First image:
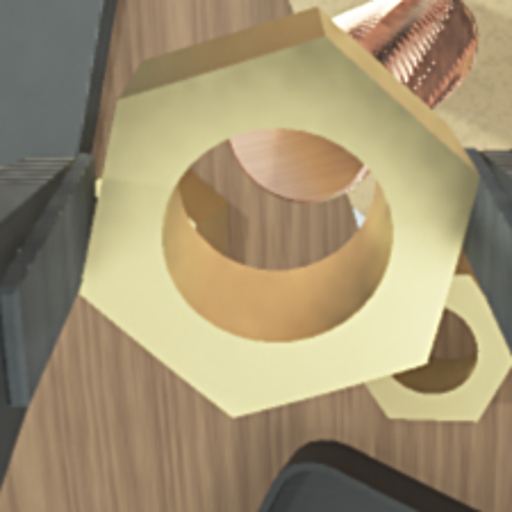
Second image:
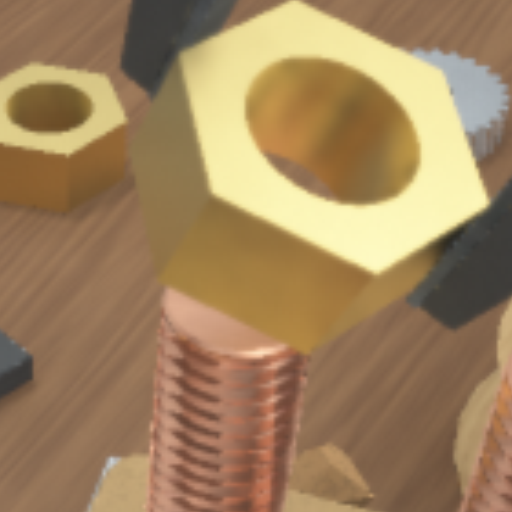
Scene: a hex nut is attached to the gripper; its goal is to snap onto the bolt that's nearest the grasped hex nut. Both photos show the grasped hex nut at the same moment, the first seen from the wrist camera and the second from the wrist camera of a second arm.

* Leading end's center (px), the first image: (276, 180)
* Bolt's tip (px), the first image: (298, 126)
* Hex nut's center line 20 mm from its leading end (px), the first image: (277, 238)
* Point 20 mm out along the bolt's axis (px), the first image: (243, 162)
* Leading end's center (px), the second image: (270, 219)
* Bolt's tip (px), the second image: (239, 300)
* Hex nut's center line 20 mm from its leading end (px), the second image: (332, 130)
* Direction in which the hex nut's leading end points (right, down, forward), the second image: [-0.22, 0.50, 0.84]
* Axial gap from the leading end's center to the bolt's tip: 19.3 mm
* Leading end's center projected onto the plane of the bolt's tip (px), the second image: (256, 318)
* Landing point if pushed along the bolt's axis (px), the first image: (326, 142)
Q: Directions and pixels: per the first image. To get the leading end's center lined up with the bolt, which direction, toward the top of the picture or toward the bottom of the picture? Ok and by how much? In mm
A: Up, 2.0 mm
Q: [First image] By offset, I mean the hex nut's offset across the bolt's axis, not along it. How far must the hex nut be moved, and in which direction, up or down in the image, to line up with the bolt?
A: 2.0 mm up
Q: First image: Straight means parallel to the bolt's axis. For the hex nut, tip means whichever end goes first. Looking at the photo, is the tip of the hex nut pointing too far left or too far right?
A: It's pointing too far left.
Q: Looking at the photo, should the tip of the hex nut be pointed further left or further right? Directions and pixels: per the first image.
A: It should be pointed further right.
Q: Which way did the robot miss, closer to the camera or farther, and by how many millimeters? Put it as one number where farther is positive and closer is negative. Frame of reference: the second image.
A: -3.6 mm
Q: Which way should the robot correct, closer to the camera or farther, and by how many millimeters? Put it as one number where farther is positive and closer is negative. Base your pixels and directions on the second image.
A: +3.6 mm
